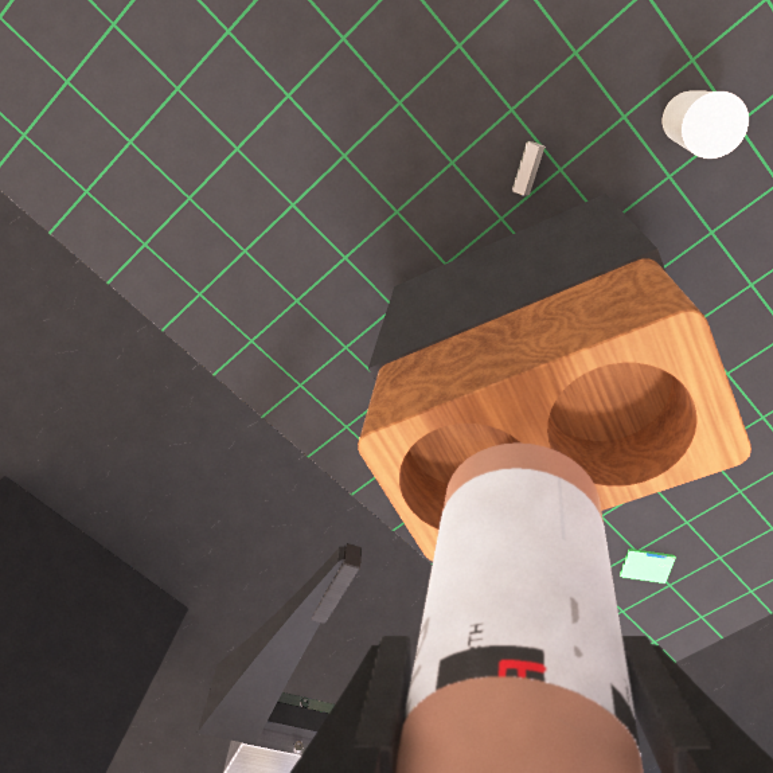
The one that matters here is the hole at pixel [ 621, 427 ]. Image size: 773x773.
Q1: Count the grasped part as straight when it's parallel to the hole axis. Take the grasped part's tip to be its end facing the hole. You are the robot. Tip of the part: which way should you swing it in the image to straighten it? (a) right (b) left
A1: b

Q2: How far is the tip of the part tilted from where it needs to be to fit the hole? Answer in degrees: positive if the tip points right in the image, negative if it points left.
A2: +5°

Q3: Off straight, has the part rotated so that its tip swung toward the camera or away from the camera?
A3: Away from the camera

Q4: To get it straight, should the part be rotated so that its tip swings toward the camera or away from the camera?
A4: Toward the camera

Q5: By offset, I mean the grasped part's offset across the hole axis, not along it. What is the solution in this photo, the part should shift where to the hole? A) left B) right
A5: B

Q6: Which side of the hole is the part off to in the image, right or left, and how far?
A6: Left, 37 mm

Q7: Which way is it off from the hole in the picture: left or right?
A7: Left

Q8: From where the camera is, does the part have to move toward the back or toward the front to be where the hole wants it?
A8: front

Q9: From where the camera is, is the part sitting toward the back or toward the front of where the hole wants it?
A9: back

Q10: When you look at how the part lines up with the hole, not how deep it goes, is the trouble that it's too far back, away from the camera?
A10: Yes
